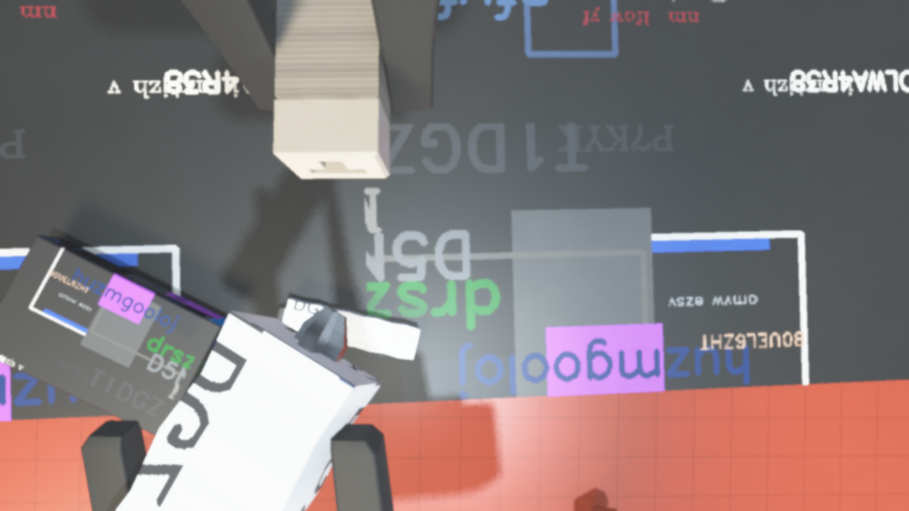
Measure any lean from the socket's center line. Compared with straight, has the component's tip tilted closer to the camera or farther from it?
Closer to the camera.

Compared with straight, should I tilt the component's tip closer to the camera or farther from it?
Farther from the camera.

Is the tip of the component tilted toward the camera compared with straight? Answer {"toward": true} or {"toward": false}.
{"toward": true}

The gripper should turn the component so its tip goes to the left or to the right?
So the tip goes to the left.

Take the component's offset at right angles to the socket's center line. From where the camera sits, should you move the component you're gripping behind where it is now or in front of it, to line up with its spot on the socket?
In front

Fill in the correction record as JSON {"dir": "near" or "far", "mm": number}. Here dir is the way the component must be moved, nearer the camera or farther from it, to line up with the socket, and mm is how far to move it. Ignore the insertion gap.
{"dir": "near", "mm": 3.4}
